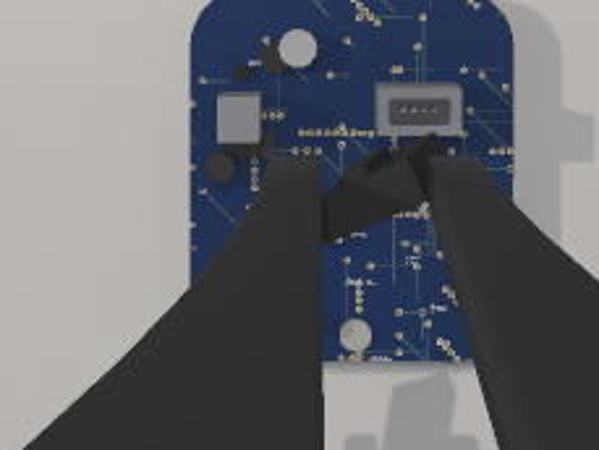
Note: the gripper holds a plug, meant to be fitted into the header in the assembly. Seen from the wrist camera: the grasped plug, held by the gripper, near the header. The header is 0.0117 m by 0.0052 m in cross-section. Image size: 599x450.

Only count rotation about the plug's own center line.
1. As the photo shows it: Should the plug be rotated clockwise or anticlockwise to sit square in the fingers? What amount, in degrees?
Clockwise, 26°
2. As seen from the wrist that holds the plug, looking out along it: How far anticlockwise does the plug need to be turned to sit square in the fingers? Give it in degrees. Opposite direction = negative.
-26
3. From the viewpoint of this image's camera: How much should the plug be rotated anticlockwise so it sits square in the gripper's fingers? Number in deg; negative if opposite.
-26
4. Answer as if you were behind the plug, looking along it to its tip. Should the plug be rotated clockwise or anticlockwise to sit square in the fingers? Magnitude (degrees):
Clockwise, 26°
